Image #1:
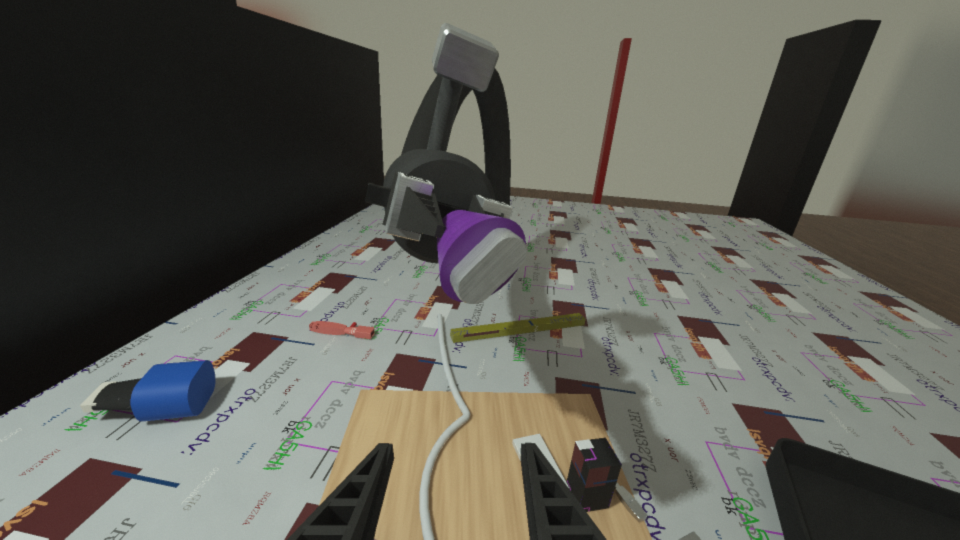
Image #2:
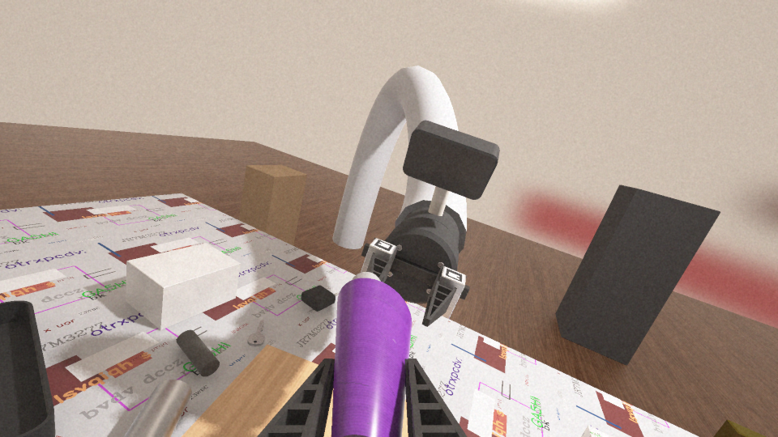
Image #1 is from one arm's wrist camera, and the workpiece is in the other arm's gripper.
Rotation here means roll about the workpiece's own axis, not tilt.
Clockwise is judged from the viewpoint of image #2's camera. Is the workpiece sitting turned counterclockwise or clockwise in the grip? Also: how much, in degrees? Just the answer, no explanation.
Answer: counterclockwise, 30 deg
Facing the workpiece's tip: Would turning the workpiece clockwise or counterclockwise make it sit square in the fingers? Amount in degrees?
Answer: counterclockwise, 30 deg
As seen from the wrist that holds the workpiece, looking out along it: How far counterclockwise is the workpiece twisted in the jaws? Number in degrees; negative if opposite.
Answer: 30
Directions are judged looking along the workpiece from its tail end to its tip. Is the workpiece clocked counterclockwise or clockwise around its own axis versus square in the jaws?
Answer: counterclockwise
